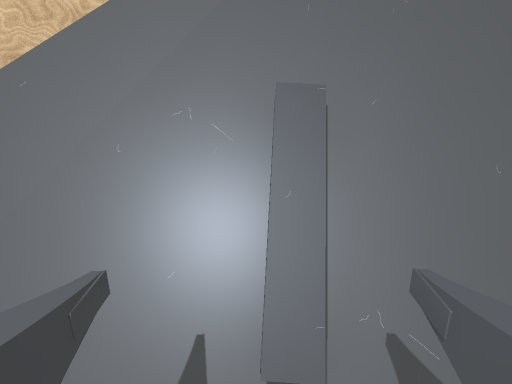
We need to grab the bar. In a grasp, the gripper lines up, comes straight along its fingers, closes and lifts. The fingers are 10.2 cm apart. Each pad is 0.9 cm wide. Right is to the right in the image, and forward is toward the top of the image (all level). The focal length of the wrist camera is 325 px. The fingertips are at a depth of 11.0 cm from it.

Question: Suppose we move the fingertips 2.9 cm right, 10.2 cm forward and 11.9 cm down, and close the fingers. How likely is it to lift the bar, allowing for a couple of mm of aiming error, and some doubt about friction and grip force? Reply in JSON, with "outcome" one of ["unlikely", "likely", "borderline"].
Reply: {"outcome": "likely"}

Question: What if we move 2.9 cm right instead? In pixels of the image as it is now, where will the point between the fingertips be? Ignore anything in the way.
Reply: (345, 280)

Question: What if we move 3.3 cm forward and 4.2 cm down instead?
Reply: (258, 212)

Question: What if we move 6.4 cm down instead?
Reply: (259, 283)

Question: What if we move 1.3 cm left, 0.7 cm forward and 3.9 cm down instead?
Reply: (230, 266)

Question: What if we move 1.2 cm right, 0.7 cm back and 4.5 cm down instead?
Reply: (284, 298)

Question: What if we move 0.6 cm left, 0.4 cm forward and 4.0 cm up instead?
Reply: (234, 256)

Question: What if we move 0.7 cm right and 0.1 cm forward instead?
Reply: (280, 277)

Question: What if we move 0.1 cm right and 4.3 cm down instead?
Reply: (262, 283)
